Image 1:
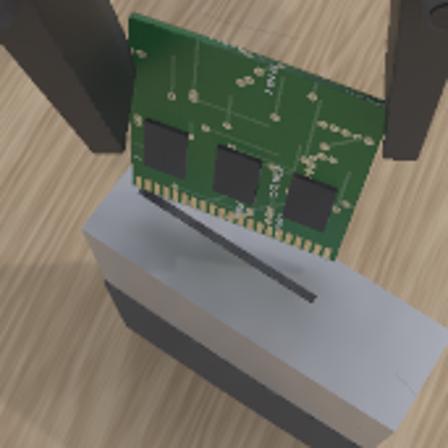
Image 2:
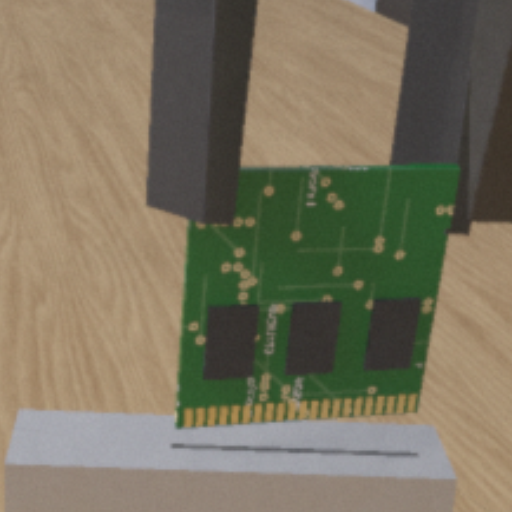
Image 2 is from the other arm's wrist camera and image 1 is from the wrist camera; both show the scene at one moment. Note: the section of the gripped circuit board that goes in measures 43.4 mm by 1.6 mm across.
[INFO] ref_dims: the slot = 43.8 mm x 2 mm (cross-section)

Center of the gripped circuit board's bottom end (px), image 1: [233, 220]
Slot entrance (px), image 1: [224, 243]
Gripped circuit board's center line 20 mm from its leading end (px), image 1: [242, 160]
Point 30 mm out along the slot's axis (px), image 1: [221, 178]
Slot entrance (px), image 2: [296, 450]
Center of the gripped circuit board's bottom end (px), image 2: [298, 418]
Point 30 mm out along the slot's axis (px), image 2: [309, 287]
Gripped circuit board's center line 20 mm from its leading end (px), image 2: [311, 316]
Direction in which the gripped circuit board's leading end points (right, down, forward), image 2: [-0.11, 0.83, 0.55]
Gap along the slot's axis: 7.1 mm
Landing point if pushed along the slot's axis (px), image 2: [295, 456]
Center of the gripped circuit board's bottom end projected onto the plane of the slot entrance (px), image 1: [233, 233]

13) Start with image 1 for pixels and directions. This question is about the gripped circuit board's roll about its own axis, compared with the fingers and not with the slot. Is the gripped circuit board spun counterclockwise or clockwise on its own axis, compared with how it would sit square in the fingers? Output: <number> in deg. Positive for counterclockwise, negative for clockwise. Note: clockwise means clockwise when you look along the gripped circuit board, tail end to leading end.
-16

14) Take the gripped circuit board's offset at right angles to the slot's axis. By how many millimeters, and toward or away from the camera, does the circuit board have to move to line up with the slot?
2.0 mm toward the camera.

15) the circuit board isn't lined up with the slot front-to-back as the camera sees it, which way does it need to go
forward, toward the camera

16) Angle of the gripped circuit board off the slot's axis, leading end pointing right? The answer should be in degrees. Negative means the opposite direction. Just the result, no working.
-5

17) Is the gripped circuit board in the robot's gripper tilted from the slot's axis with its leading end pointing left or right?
Left

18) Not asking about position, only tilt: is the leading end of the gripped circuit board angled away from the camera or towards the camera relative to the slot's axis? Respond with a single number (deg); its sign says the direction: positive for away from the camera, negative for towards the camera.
-9

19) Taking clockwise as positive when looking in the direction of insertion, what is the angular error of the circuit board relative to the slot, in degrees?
-12°

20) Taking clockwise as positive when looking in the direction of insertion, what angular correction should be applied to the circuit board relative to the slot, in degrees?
12°

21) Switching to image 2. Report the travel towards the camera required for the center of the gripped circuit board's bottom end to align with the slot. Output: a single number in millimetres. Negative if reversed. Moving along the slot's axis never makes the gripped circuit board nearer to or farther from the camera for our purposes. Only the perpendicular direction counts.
-2.7
